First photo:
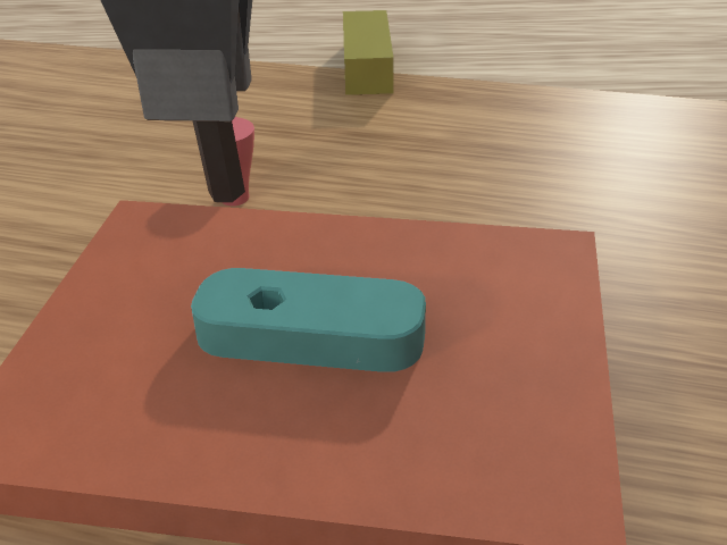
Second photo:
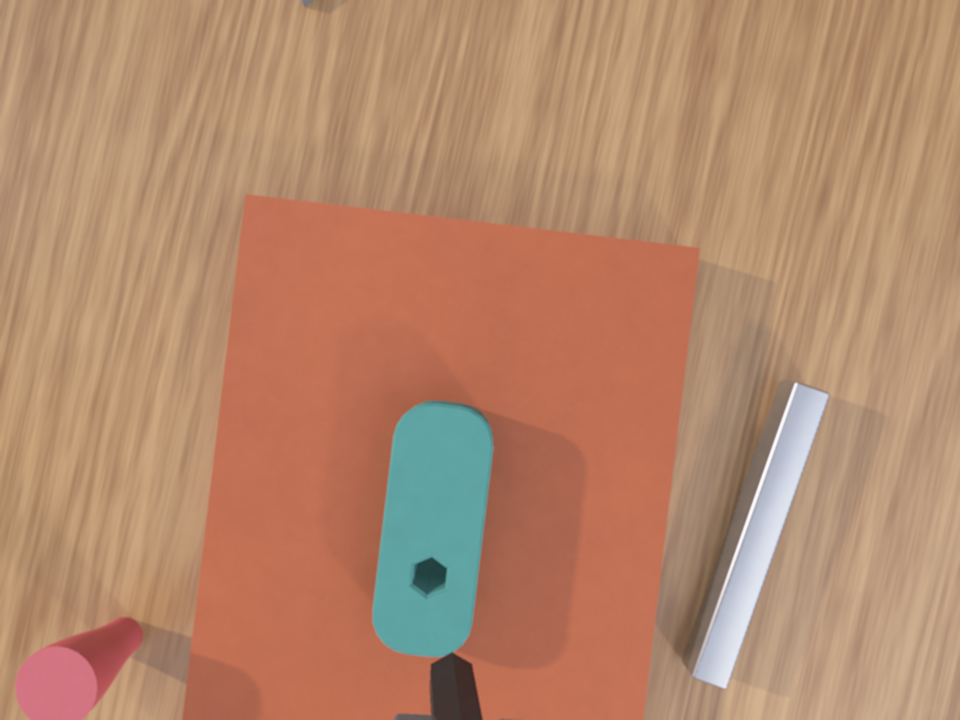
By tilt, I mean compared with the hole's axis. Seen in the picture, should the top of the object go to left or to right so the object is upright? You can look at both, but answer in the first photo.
right
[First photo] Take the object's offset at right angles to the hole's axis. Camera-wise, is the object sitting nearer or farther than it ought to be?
nearer
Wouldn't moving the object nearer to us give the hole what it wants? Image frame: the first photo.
No
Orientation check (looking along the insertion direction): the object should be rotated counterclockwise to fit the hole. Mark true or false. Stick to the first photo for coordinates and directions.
False
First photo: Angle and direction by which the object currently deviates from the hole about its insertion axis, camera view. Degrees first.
4° counterclockwise
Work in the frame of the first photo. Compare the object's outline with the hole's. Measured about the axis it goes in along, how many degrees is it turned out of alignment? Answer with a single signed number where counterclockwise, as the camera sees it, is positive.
+4 degrees
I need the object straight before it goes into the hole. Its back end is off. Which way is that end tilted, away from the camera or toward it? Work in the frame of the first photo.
Toward the camera.
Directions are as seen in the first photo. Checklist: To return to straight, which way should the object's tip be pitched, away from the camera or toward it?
The tip should be pitched 6° toward the camera.
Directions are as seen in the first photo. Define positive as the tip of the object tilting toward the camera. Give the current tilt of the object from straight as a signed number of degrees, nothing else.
-6
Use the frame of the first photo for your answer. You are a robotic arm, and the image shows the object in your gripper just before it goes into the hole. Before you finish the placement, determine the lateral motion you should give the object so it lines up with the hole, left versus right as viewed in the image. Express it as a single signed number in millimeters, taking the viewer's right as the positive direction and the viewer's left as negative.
+7 mm
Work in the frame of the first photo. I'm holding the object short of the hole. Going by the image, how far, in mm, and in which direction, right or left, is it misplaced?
7 mm, left
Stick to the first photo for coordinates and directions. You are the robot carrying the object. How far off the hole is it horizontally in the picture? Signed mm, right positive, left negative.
-7 mm
